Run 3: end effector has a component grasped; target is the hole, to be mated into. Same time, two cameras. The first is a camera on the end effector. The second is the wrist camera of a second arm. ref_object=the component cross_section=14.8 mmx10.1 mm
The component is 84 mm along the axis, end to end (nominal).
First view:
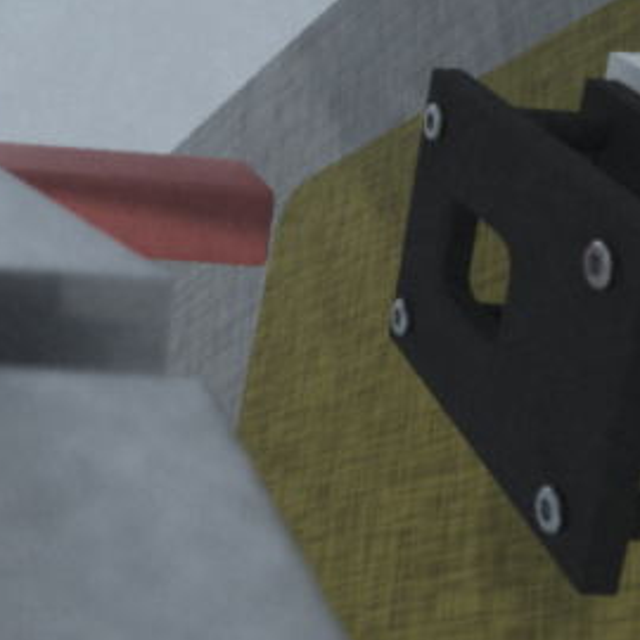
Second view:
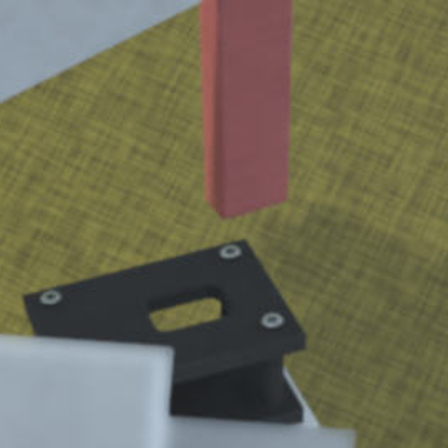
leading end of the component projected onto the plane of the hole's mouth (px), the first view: (426, 222)
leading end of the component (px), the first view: (255, 212)
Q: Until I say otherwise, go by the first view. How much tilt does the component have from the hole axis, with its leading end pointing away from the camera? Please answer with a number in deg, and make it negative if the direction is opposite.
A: 0
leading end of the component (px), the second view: (246, 199)
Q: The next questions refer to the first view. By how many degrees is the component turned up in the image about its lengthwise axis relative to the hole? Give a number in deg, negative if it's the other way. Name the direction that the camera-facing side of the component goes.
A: 5
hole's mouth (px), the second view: (187, 305)
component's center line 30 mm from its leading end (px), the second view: (245, 53)
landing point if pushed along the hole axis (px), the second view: (247, 291)
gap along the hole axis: 22.0 mm
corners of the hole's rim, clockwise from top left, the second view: (142, 299), (215, 280), (234, 311), (158, 331)
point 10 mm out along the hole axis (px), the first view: (385, 266)
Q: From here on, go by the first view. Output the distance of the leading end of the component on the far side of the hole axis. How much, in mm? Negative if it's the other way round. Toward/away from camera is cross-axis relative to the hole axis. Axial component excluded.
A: 12.2
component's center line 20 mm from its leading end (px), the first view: (98, 200)
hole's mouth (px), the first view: (469, 271)
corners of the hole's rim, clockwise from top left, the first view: (449, 195), (510, 253), (491, 353), (433, 286)
